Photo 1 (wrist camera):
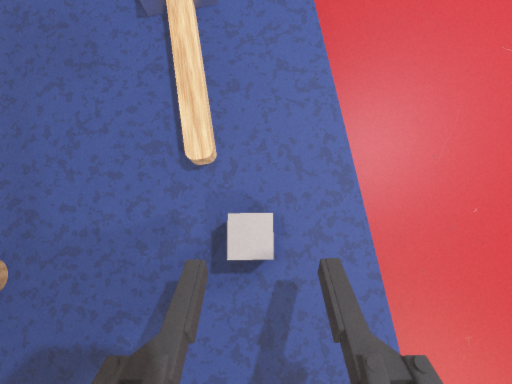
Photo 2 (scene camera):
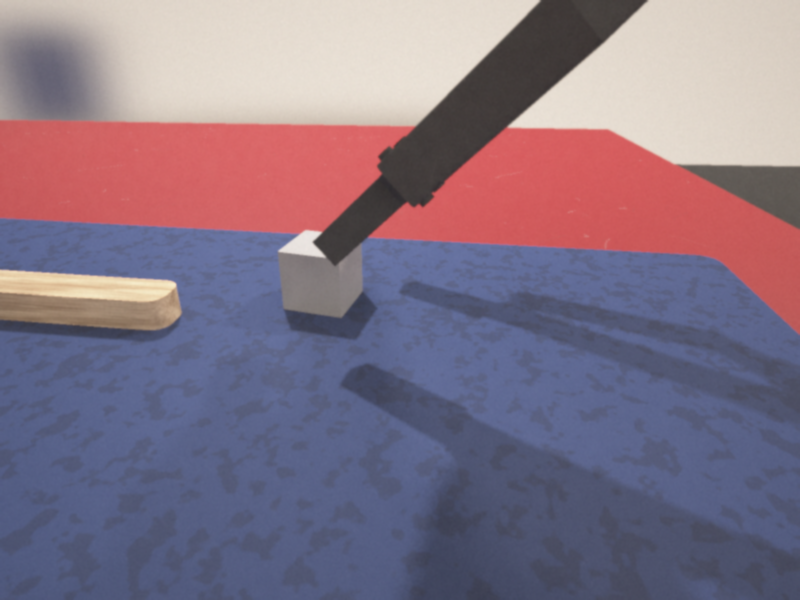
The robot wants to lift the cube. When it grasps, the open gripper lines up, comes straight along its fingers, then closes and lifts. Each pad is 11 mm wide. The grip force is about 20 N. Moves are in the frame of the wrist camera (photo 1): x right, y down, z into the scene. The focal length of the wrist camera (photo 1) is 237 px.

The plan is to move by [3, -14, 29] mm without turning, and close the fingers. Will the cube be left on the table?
No.

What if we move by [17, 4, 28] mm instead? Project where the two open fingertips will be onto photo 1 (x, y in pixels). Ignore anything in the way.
[244, 259] and [334, 258]
